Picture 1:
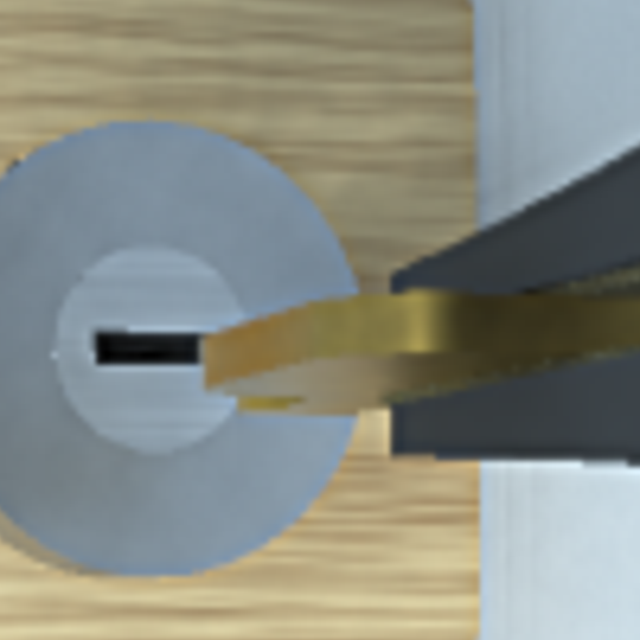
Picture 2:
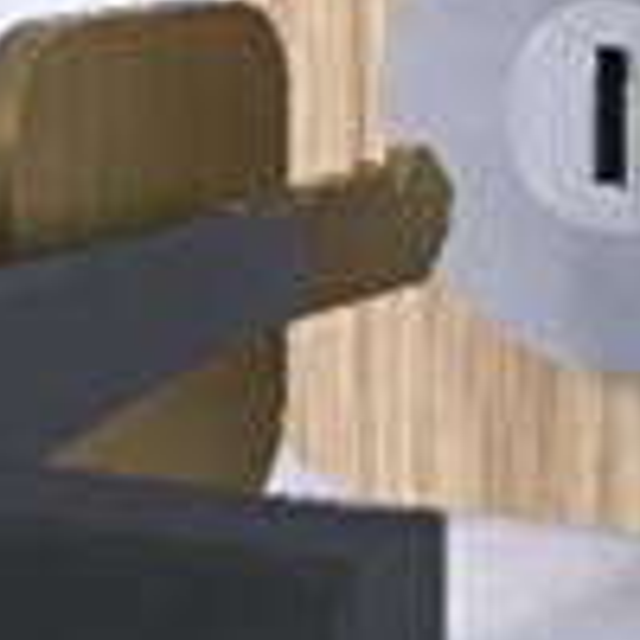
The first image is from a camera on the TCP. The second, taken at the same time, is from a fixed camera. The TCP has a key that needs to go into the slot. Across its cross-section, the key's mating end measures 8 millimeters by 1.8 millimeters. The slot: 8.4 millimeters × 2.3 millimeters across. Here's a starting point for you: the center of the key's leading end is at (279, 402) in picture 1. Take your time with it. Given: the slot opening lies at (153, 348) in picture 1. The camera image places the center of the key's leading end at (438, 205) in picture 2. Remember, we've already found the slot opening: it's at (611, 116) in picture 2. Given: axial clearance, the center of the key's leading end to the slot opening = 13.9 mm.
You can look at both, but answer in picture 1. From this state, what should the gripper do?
Tilt the key's tail end 2° away from the camera, pivoting on its tip. Move the key 5.4 mm up in the image and 2.3 mm toward the camera. Then slide it straight in.
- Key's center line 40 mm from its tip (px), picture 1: (551, 342)
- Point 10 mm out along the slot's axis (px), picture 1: (204, 333)
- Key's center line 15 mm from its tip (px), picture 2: (315, 236)
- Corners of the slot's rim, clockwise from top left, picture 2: (594, 44), (629, 46), (627, 187), (592, 185)
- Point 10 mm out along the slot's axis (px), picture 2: (541, 139)
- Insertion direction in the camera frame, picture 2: [0.43, -0.24, 0.87]
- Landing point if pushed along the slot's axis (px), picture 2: (538, 170)
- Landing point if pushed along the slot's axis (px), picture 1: (203, 418)
